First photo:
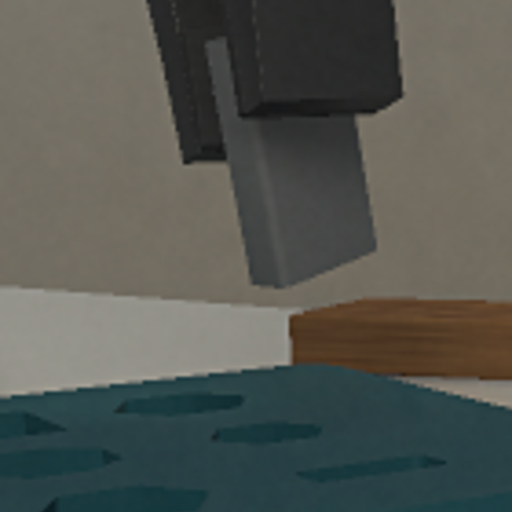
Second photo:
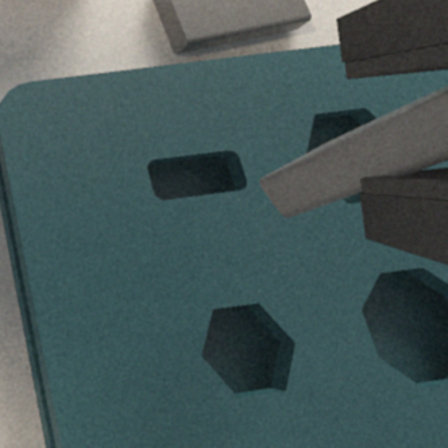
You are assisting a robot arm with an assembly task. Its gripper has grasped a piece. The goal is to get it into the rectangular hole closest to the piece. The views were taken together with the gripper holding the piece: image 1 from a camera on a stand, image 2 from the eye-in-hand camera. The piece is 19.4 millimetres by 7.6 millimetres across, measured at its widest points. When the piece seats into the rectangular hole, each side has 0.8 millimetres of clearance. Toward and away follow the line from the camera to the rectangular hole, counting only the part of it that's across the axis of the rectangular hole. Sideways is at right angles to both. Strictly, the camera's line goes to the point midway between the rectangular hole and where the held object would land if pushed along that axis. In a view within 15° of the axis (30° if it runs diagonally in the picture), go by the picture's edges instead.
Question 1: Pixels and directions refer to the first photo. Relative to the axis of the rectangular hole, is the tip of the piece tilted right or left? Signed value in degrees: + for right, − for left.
7

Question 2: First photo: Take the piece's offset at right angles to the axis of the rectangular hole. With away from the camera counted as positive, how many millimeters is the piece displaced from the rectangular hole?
5.6 mm

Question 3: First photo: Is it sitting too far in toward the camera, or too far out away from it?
Too far out away from it

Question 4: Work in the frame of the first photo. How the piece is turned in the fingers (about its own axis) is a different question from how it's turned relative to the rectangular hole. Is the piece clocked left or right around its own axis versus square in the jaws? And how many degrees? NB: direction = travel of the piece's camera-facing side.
17 degrees right

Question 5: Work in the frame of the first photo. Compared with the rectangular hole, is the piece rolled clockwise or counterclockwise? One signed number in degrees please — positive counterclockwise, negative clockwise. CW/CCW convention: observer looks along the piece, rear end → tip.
19

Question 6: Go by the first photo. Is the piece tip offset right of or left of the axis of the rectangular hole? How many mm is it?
6.4 mm left

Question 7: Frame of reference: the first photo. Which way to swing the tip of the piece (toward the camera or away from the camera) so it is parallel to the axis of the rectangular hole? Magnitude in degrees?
10 degrees toward

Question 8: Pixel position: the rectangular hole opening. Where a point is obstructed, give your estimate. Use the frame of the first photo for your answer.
[371, 468]

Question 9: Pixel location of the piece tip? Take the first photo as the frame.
[315, 266]

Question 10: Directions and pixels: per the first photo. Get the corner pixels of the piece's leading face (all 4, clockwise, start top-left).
[246, 284], [343, 245], [381, 248], [285, 289]

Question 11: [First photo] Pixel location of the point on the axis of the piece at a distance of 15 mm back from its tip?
[296, 161]

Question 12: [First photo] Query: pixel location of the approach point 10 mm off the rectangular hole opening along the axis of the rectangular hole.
[368, 398]

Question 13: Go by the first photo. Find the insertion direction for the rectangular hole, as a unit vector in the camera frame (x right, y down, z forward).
[0.03, 0.97, 0.23]

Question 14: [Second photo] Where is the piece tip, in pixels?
[309, 179]

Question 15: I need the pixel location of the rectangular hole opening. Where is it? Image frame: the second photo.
[197, 174]

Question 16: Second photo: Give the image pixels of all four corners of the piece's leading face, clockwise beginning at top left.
[256, 180], [331, 140], [360, 177], [285, 220]

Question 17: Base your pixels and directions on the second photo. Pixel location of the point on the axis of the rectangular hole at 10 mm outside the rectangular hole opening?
[221, 163]

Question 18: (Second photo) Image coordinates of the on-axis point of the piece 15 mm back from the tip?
[388, 145]

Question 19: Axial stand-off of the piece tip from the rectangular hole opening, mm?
28.2 mm

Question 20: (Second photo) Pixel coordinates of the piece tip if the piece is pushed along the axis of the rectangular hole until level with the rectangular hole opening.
[222, 207]

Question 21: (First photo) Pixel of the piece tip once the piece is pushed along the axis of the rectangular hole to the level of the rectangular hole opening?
[326, 462]
